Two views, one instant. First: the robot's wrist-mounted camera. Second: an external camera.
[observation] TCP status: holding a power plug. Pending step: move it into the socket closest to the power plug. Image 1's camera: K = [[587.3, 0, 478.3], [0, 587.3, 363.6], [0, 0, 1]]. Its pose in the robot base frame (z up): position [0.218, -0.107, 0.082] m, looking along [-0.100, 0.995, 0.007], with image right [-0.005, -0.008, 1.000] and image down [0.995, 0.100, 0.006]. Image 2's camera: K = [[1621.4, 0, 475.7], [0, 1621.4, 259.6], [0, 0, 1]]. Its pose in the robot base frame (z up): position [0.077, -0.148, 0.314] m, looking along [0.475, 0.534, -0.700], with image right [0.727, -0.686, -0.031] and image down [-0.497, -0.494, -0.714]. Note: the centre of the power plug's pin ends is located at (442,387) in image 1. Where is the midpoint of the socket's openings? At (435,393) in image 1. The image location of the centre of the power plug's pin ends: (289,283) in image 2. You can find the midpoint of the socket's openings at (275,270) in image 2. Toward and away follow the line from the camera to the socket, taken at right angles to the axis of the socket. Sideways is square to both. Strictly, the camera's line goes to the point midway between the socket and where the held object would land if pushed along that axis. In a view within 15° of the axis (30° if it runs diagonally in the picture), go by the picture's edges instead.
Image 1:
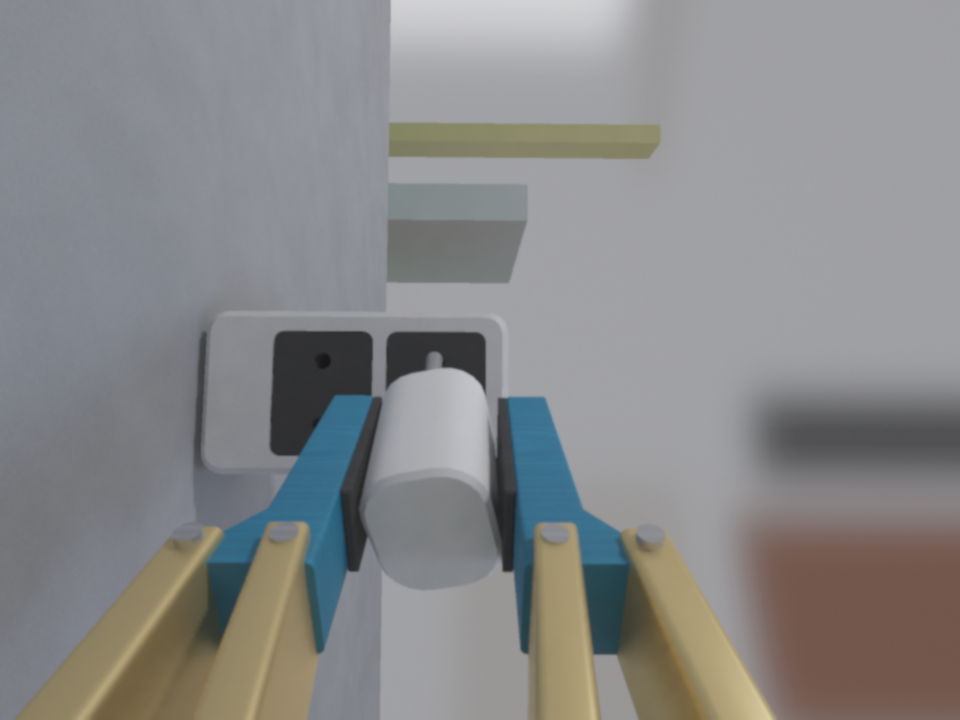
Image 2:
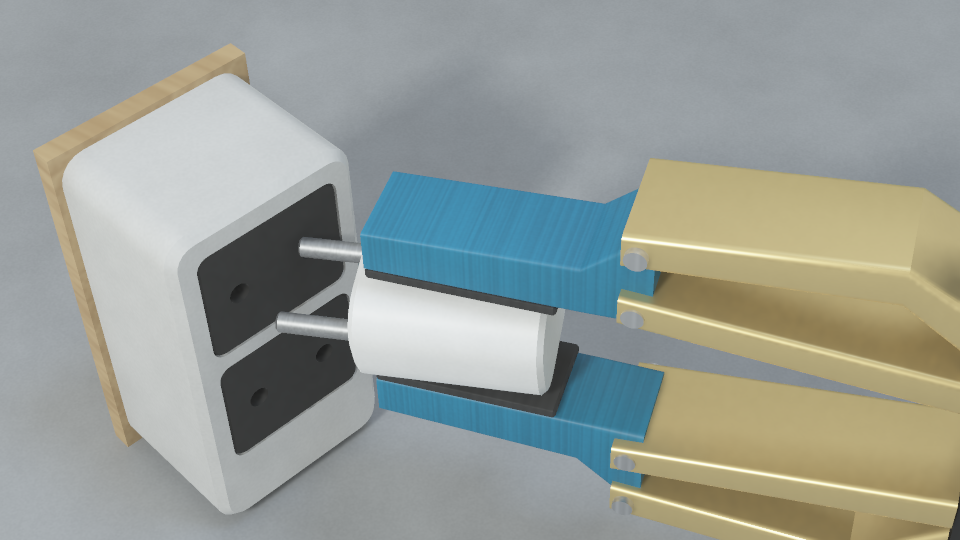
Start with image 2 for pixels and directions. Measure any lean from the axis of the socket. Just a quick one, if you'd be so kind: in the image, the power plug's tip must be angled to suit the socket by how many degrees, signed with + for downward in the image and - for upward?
-30.8°

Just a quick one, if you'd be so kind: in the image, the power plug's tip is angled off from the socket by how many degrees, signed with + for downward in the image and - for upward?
+30.8°

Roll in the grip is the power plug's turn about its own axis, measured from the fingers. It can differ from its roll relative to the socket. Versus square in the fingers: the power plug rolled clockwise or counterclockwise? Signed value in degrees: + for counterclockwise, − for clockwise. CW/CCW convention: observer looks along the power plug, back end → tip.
11.8
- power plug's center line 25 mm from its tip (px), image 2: (404,296)
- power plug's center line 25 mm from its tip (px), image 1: (438,440)
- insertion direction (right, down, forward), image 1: [-0.01, 0.10, 0.99]
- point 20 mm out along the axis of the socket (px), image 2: (334,318)

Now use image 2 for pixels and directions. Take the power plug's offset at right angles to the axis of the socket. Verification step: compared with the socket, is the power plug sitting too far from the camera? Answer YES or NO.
NO

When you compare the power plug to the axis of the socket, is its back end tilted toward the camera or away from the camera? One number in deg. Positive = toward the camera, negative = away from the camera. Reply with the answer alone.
-17.5
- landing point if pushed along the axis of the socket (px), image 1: (443,388)
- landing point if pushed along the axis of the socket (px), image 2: (268,266)

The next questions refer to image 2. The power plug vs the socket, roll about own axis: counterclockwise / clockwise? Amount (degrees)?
counterclockwise, 12.1°
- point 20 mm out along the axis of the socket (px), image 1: (430,389)

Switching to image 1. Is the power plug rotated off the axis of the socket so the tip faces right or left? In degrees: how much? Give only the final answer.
left, 0.9°
